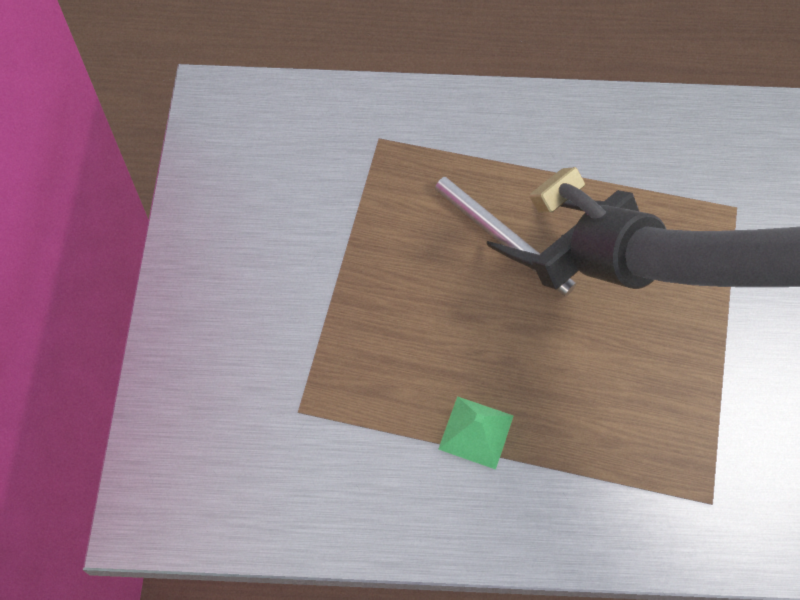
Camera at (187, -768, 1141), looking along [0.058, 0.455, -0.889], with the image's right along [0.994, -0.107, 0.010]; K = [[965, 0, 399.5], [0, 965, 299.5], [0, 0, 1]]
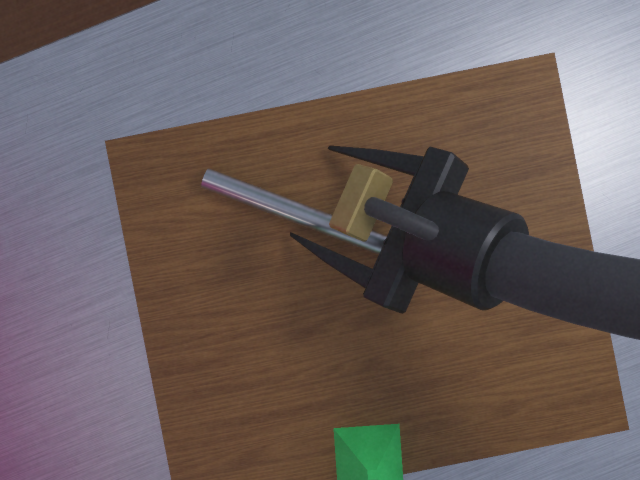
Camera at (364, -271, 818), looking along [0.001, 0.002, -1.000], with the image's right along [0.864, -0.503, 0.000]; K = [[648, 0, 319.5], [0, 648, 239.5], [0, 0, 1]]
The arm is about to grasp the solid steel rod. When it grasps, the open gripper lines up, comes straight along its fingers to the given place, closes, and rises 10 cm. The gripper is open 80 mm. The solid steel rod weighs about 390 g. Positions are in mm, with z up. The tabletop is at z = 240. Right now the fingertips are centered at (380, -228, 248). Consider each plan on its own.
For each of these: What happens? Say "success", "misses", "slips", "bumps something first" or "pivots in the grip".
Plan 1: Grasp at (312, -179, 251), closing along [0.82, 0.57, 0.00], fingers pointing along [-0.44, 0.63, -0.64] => pivots in the grip
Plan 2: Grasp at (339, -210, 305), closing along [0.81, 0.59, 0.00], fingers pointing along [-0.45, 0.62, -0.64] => misses
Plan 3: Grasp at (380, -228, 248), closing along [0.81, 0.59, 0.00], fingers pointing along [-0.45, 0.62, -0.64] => success
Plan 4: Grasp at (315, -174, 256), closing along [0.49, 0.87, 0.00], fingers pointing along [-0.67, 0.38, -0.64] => slips
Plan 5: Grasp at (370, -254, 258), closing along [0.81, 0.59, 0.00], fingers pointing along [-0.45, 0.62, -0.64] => slips
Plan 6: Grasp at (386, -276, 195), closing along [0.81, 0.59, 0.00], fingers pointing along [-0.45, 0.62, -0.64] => bumps something first
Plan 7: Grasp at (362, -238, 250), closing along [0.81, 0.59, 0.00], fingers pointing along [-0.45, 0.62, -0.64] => success
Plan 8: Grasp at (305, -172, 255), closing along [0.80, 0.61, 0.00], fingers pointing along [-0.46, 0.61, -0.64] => slips
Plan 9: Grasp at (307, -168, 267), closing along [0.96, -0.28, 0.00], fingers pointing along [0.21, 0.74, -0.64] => misses
